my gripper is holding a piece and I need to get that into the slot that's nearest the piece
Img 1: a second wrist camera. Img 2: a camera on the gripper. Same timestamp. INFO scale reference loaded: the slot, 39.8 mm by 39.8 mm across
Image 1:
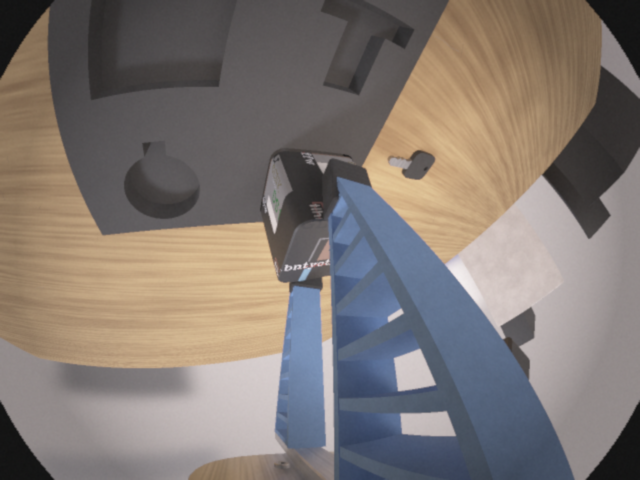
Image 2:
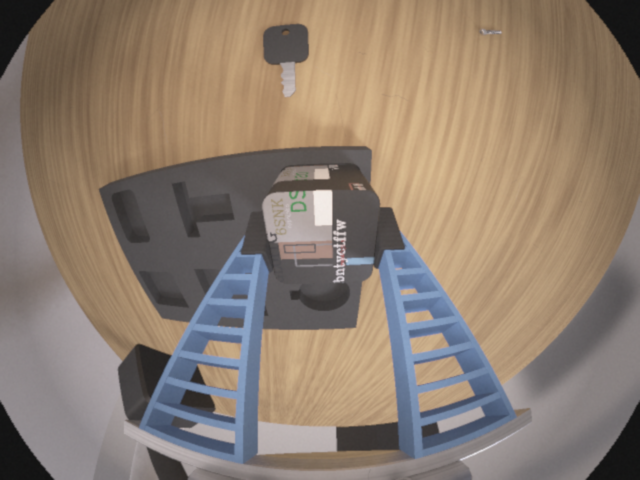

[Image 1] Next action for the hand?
It's lined up and straight, so slide it straight in.

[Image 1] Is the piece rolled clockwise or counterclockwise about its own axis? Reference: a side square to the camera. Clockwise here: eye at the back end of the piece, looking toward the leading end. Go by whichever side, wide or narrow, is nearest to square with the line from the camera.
clockwise
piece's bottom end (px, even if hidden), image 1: (305, 187)
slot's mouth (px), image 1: (305, 185)
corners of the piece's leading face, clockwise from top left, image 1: (274, 150), (355, 158), (327, 214), (260, 216)
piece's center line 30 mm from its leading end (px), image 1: (327, 237)
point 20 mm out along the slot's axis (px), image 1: (318, 216)
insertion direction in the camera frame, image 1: [-0.33, -0.79, 0.51]
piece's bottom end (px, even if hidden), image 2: (321, 203)
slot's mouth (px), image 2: (321, 201)
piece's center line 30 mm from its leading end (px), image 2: (322, 233)
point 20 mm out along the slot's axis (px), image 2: (321, 219)
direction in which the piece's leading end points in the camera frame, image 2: [-0.01, -0.53, 0.85]
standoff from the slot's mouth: 1.4 mm
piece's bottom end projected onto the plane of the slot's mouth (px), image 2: (321, 202)
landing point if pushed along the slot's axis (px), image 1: (304, 185)

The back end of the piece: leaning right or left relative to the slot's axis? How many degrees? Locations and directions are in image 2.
0 degrees
